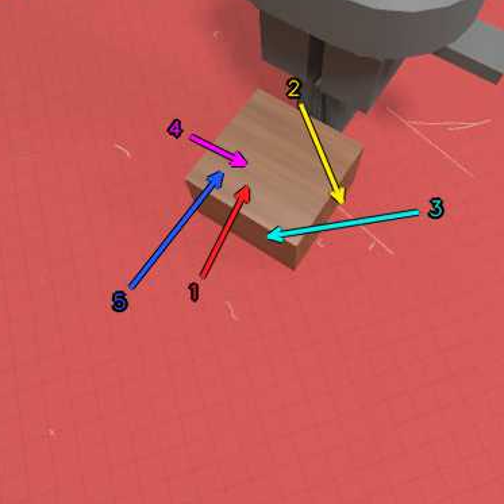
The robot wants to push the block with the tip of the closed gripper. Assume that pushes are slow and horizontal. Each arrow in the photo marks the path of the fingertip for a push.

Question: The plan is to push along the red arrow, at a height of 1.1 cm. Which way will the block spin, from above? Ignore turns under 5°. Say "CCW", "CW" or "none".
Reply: CW
